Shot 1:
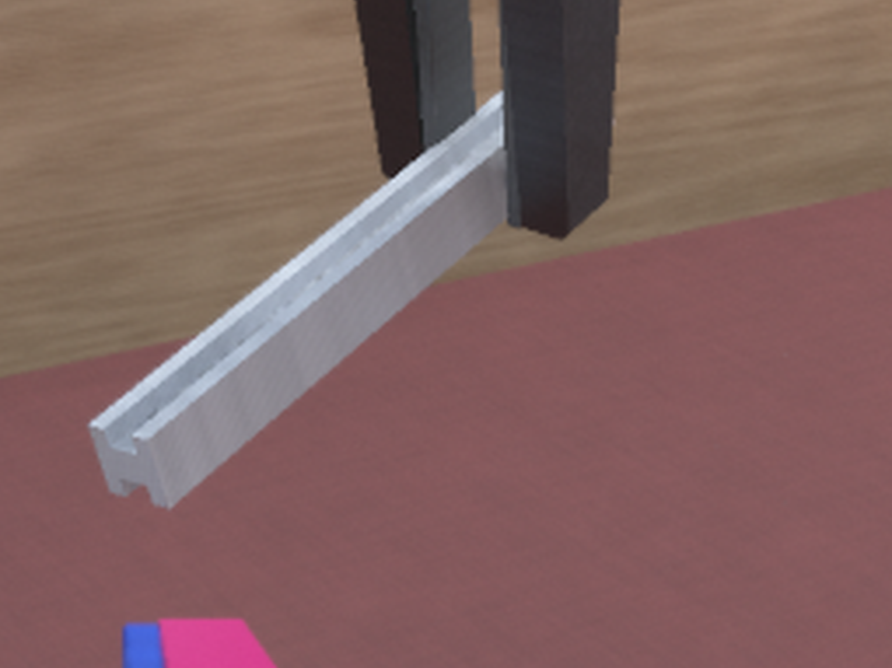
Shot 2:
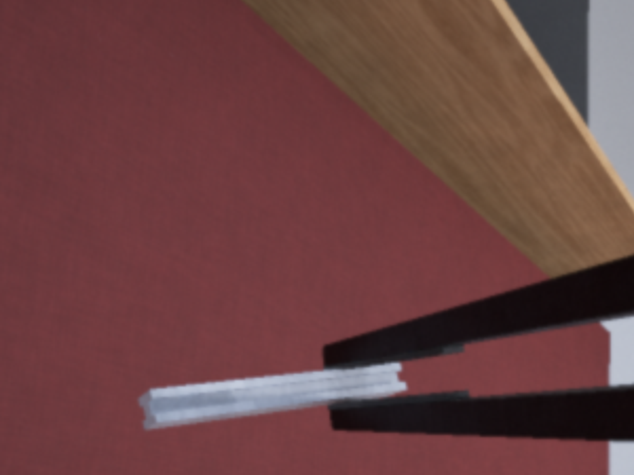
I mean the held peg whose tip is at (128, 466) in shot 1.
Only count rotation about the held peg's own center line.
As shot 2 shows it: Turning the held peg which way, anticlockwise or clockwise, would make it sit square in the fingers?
Clockwise
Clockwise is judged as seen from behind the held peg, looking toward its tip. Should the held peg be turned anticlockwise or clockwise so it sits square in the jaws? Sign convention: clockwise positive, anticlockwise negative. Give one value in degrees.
-11.3
